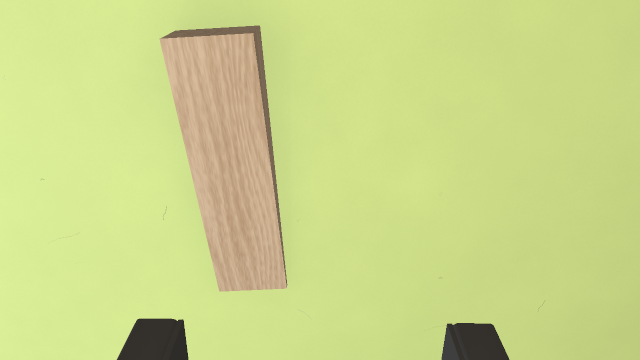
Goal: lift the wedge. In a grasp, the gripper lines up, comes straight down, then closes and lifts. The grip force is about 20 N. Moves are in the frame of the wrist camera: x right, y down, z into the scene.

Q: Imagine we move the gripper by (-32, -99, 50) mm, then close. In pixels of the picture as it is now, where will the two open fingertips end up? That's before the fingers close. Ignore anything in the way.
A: (137, 27) and (323, 31)

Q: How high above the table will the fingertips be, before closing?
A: 5 mm

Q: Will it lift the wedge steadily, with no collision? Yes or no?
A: Yes

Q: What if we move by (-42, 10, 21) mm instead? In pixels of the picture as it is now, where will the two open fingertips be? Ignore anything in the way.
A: (67, 353) and (289, 356)

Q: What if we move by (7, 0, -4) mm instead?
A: (209, 348) and (473, 352)

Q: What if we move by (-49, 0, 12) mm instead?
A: (27, 330) and (262, 333)

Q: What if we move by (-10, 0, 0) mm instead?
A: (150, 343) and (406, 347)

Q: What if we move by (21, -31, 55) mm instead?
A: (282, 213) and (463, 216)

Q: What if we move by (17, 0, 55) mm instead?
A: (272, 295) and (452, 297)
